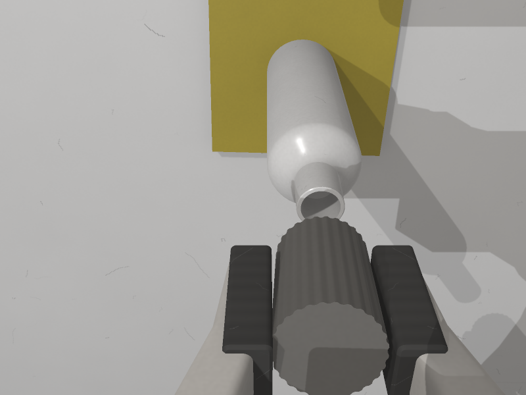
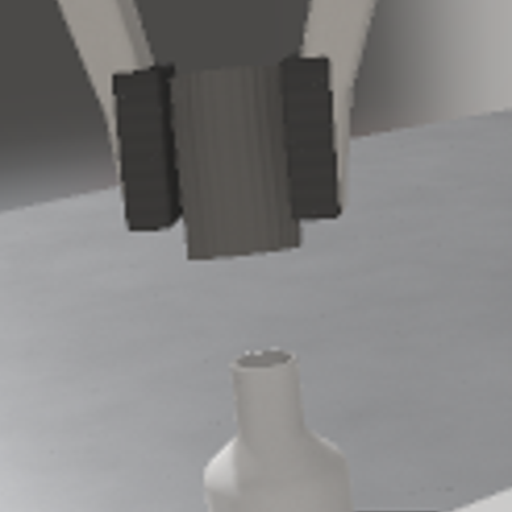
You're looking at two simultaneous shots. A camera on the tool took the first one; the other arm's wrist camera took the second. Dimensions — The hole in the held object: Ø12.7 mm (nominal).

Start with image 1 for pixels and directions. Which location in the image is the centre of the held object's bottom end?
(321, 257)
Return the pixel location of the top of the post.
(320, 208)
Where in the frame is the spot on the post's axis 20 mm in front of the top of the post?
(329, 265)
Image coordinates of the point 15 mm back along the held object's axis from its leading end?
(325, 301)
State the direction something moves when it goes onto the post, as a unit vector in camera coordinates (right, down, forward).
[0.00, -0.54, 0.84]
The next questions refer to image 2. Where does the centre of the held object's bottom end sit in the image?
(245, 252)
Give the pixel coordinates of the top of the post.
(263, 359)
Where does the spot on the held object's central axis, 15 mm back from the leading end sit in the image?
(235, 157)
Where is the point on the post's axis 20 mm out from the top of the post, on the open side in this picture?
(251, 237)
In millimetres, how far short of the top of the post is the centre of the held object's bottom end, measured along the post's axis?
17.6 mm
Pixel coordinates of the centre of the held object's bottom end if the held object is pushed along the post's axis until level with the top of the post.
(256, 359)
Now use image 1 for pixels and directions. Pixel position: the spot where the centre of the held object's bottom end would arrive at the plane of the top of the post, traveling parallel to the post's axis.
(315, 207)
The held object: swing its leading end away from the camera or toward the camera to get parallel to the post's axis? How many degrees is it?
toward, 9°
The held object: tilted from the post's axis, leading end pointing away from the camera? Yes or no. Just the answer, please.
yes
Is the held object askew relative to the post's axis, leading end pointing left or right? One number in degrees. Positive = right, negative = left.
1
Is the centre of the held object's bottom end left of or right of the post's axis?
left
